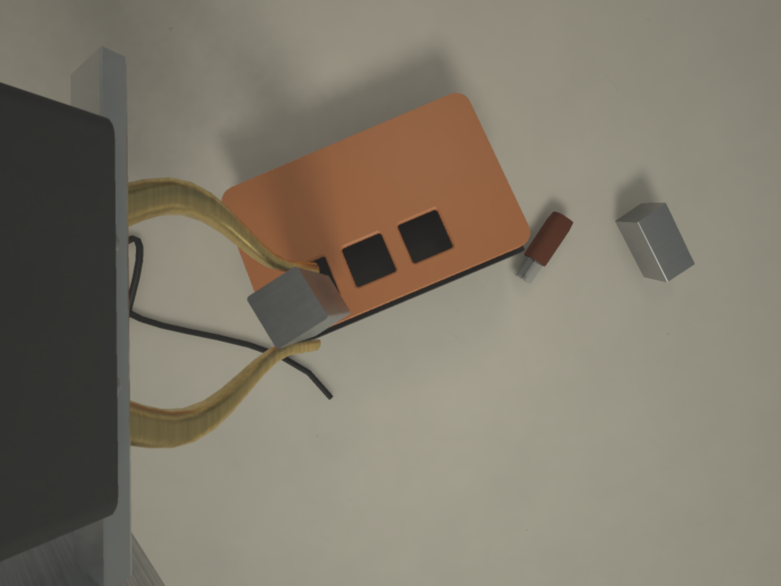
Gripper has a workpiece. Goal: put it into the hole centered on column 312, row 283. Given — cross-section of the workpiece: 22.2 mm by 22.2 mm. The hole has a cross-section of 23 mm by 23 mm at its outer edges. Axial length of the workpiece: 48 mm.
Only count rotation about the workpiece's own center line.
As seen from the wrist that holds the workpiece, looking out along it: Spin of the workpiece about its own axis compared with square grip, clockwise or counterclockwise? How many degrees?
Counterclockwise, 31°
